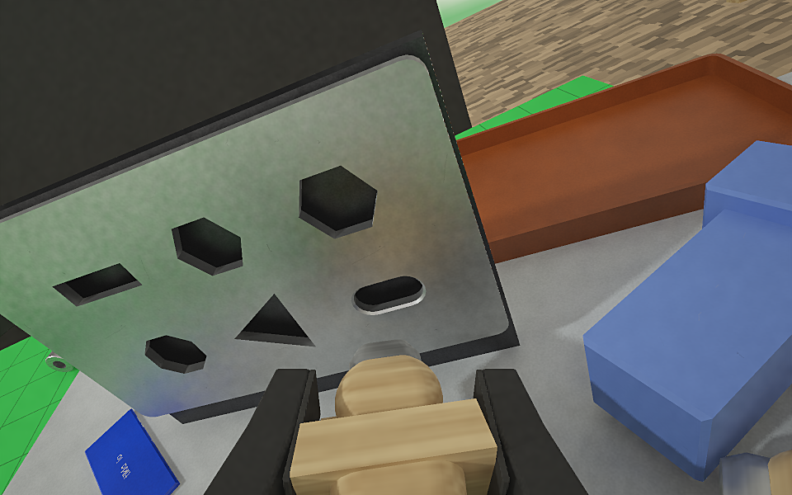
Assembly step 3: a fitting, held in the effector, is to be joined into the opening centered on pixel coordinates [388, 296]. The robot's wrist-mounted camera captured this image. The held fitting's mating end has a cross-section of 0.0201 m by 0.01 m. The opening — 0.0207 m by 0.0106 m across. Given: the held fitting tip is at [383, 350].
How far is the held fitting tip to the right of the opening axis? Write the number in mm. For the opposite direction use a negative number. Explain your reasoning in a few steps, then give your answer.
Tip at [383, 350], opening at [388, 296]
Gap along the axis ≈ 9.1 mm
Pushed straight in, it lands at [384, 325]
Its miss has a component of 3.3 px to the left
Scale that way ≈ 3.39 px/mm
Offset = 3.3 / 3.39 = 1.0 mm
So: -1.0
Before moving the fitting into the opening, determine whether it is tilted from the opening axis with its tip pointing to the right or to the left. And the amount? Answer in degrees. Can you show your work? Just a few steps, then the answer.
Tip at [383, 350]
30 mm back along its center line: [394, 451]
If it were straight, that would be at [381, 455]
The difference has a component of 13.3 px to the right
At about 4.34 px/mm, that's 13.3 / 4.34 = 3.1 mm
Its rear end leans asin(3.1 / 30) = 6° that way, so its tip points to the left
So: Left, 6°
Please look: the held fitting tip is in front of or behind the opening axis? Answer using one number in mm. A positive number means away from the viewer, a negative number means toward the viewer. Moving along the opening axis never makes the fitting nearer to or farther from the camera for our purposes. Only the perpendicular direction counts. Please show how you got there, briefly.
Tip at [383, 350], opening at [388, 296]
Gap along the axis ≈ 9.1 mm
Pushed straight in, it lands at [384, 325]
Its miss has a component of 29.6 px away from the viewer
Scale that way ≈ 2.35 px/mm
Offset = 29.6 / 2.35 = 12.6 mm
So: +12.6
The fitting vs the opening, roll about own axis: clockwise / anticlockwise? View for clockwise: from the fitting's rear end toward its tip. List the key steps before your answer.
Across its tip, its midline runs from [357, 353] to [409, 346]
Matched to the opening, that would run from [359, 358] to [408, 341]
So it's rolled about 17° clockwise
So: Clockwise
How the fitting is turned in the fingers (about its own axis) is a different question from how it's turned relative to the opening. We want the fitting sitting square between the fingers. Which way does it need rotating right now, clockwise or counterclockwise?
It needs rotating clockwise, by 4°.
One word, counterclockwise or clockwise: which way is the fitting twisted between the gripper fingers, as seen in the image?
counterclockwise
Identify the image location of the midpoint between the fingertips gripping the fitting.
[396, 392]
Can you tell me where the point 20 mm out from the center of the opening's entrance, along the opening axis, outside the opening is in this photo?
[387, 353]
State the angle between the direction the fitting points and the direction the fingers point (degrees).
10°
